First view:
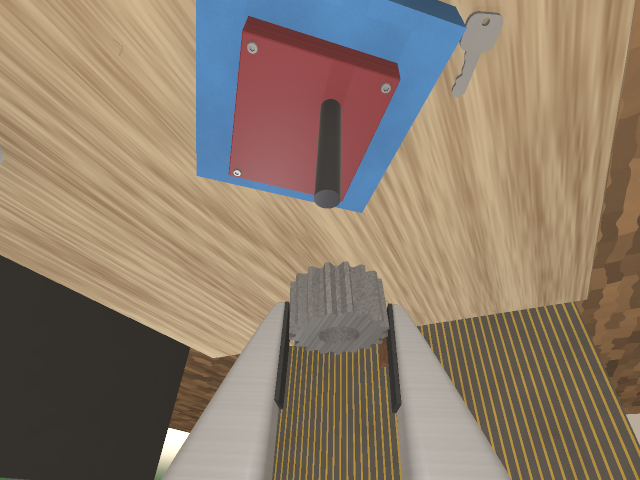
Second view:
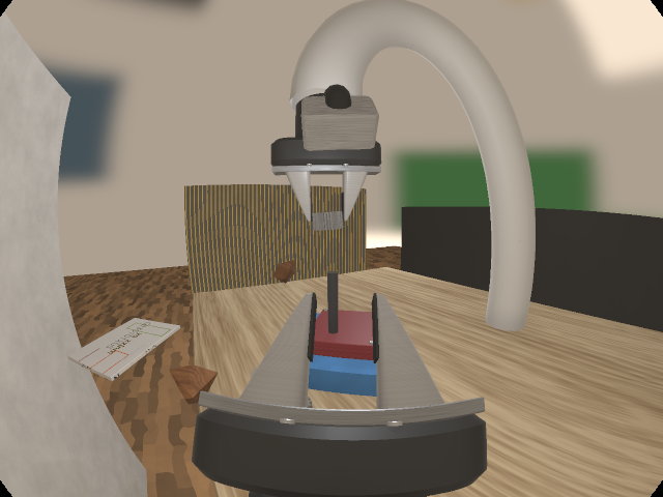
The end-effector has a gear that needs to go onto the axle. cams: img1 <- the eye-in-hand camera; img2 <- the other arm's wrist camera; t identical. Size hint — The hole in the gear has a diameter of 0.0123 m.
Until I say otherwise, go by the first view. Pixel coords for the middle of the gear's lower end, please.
[336, 287]

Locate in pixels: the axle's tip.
[327, 199]

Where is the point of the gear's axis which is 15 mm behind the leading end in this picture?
[338, 331]

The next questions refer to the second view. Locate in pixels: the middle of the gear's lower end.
[328, 228]

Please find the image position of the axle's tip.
[332, 272]

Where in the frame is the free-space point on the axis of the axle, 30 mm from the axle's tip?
[332, 243]

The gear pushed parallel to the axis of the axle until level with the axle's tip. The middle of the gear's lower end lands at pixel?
[328, 273]

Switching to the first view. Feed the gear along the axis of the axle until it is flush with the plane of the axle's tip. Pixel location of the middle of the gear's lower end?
[337, 190]

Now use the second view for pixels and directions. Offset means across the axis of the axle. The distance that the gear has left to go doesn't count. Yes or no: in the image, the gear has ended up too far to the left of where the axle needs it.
Yes

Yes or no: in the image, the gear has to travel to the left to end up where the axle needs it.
No

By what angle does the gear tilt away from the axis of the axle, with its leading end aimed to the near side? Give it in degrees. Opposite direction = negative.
-1

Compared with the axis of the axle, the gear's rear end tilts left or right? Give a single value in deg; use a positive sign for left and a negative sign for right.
4

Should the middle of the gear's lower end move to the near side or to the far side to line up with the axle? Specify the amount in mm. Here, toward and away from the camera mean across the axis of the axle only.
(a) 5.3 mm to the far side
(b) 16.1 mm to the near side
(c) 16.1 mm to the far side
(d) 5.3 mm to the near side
a

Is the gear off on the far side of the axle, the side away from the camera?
No

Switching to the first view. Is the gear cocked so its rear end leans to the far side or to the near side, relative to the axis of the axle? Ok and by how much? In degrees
Near side, 1 degree

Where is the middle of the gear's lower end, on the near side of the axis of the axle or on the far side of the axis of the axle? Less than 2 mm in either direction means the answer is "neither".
Near side

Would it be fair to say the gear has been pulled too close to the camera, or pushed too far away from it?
pulled
